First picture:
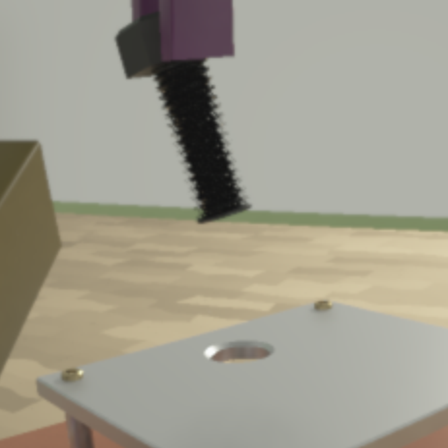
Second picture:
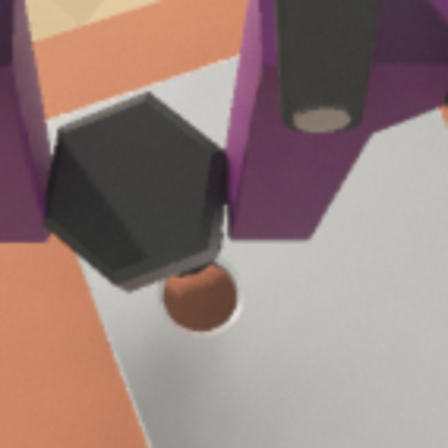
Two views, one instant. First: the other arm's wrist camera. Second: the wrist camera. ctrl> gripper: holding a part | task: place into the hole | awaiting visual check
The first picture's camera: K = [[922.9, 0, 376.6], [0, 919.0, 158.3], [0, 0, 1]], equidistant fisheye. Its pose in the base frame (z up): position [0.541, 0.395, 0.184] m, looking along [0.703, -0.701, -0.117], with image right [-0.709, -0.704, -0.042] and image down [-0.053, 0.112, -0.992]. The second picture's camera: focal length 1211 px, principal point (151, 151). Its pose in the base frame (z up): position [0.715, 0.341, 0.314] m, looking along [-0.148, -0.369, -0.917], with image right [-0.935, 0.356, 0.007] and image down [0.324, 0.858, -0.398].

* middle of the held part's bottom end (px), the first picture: (225, 216)
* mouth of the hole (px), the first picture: (239, 351)
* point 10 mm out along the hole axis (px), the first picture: (235, 304)
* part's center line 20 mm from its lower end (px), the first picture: (195, 120)
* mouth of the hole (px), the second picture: (200, 293)
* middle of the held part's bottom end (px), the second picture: (182, 236)
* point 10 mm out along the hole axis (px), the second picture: (203, 274)
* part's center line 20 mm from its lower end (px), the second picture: (161, 215)
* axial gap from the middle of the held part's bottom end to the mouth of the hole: 27.3 mm
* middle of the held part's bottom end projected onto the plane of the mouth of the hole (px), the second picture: (177, 292)
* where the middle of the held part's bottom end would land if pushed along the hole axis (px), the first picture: (235, 346)
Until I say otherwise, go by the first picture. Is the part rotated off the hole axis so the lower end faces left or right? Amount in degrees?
14 degrees right
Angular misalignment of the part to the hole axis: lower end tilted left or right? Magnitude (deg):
14 degrees right
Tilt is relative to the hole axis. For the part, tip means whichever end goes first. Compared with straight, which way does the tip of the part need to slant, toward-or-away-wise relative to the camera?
Away from the camera
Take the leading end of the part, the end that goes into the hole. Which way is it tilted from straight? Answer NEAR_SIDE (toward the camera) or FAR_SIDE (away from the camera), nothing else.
NEAR_SIDE
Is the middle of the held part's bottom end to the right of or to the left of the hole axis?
left
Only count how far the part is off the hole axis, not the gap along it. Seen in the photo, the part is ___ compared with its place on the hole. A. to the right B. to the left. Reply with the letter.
B
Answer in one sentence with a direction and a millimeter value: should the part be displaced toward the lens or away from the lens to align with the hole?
It should be displaced 3.6 mm toward the lens.
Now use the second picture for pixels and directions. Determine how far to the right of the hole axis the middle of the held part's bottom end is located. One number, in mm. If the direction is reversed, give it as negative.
-3.7
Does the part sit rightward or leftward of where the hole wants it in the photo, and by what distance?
Leftward, 3.7 mm
